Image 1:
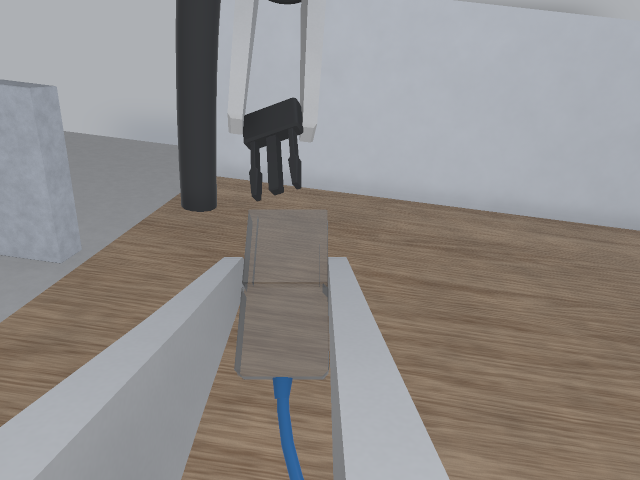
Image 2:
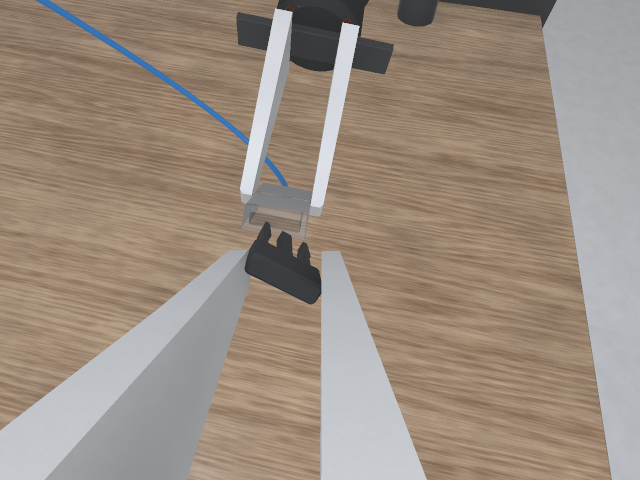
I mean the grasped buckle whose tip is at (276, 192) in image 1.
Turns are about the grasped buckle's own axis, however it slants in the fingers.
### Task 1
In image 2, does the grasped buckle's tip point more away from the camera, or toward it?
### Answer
Away
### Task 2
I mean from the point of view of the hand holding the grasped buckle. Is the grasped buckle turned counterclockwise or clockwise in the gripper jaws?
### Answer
Clockwise
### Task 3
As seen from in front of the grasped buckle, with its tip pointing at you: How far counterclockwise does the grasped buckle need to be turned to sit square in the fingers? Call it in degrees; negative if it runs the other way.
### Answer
-30.9
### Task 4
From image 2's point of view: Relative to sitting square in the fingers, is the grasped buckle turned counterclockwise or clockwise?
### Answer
Clockwise
